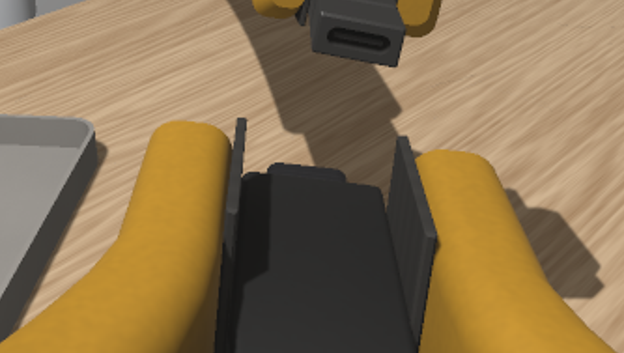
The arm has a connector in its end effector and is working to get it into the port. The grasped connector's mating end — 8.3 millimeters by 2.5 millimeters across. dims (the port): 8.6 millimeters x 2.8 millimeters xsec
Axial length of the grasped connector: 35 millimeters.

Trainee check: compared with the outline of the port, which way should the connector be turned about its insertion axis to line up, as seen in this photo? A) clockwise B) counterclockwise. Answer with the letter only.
A

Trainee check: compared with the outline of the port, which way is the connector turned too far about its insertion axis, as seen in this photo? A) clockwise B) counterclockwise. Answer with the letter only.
B

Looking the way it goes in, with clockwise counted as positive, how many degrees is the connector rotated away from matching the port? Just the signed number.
-5.6

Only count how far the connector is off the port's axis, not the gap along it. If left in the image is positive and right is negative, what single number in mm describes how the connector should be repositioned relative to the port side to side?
-8.3 mm

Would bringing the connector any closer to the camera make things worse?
No
